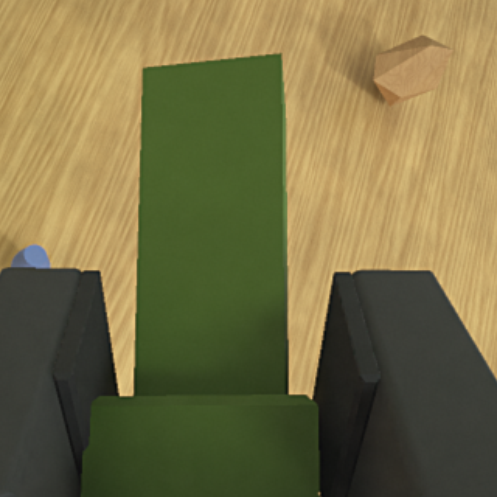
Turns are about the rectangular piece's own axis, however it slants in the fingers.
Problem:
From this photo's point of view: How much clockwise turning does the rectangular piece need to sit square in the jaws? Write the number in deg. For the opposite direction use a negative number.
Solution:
+9

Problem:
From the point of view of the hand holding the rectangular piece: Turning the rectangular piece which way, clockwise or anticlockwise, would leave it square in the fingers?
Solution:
Clockwise

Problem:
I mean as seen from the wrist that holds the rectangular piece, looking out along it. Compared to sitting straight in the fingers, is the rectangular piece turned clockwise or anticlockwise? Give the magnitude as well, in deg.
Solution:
9° anticlockwise

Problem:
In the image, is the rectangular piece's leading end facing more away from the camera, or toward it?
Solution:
Away

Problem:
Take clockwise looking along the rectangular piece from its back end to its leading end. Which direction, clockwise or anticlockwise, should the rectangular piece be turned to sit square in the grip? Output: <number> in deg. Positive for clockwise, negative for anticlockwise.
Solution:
+9
